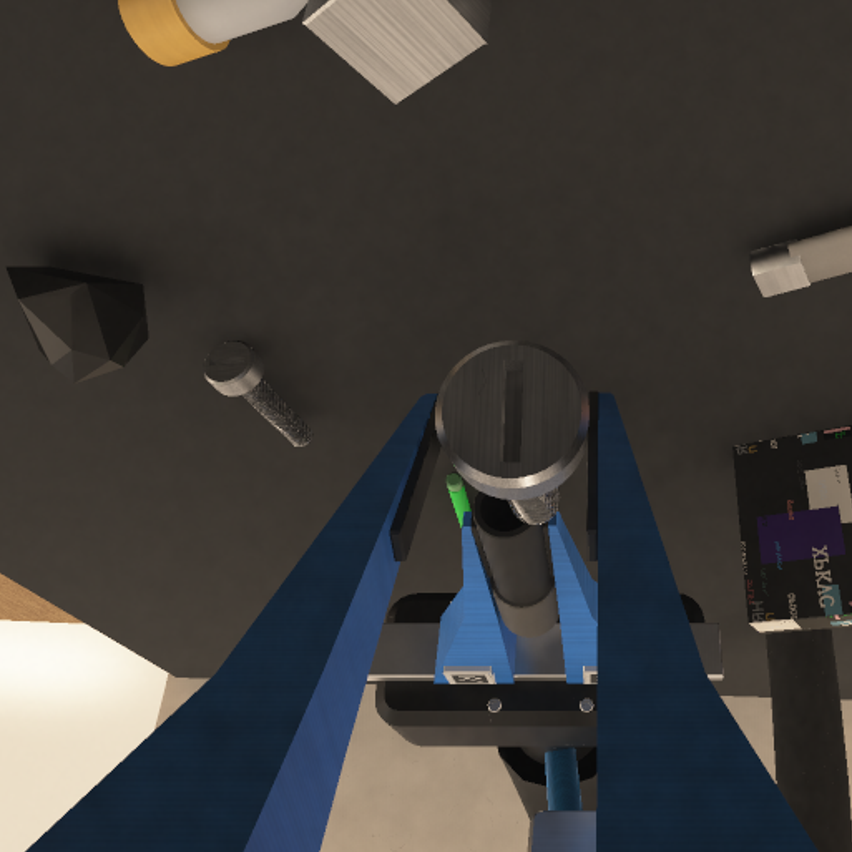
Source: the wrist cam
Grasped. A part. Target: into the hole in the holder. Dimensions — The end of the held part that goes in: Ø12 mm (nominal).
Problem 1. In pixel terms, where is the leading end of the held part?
[535, 500]

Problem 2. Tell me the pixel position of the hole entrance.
[506, 507]

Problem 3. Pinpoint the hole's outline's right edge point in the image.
[532, 501]

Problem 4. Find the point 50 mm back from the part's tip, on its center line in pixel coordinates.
[522, 450]

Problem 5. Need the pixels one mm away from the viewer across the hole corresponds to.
3.7

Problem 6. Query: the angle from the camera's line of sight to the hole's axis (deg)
27 degrees

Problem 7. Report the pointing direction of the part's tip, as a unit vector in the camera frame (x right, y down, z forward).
[-0.02, 0.29, 0.96]

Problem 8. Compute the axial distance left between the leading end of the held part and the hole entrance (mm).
3.3 mm

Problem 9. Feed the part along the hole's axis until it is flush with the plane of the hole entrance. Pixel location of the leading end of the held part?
[536, 506]

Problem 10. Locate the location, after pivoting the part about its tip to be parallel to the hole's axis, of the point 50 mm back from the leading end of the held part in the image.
[514, 380]

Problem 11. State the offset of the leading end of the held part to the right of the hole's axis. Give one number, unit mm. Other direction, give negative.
+7.1

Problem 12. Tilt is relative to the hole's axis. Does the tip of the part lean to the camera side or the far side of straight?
It leans to the far side, by 16°.
